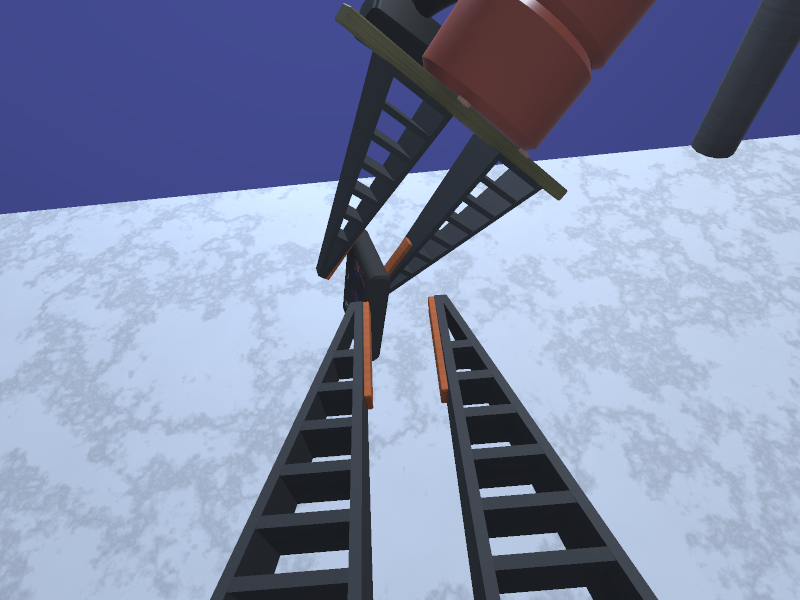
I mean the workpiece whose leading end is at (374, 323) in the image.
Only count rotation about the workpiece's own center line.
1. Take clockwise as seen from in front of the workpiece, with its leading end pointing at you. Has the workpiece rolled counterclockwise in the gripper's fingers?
Yes
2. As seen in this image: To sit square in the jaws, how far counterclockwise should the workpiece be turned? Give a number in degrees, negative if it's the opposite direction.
-30.2
